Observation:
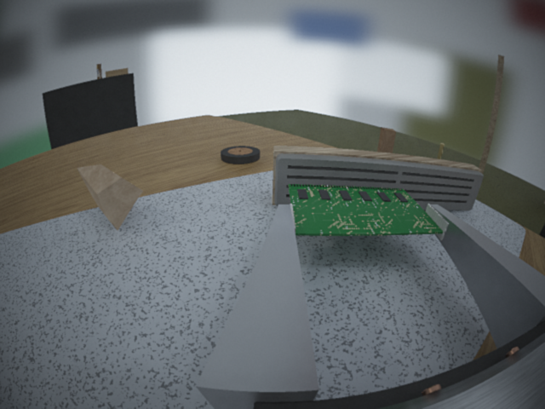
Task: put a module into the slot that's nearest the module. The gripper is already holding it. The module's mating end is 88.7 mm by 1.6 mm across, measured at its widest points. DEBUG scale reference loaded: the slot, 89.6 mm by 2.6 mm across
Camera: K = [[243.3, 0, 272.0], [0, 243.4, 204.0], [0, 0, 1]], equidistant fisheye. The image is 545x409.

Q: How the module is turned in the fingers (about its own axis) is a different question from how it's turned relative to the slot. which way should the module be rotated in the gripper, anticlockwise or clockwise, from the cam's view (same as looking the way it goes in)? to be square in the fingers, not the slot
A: anticlockwise
